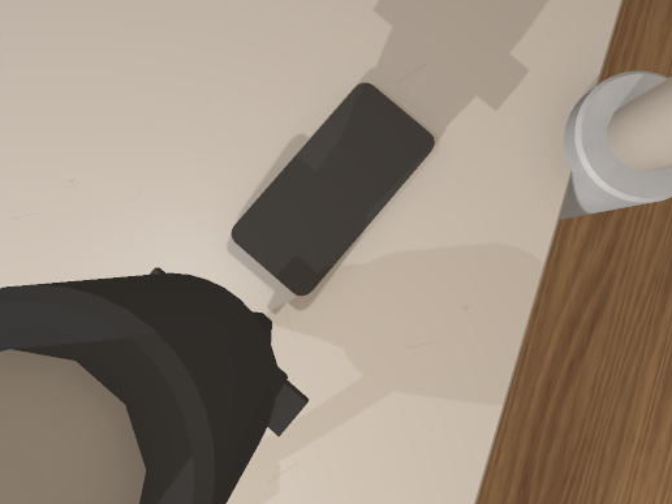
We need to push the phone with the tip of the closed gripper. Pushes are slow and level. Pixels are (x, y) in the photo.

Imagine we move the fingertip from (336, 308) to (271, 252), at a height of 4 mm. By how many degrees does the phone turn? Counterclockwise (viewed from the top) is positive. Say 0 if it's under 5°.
-23
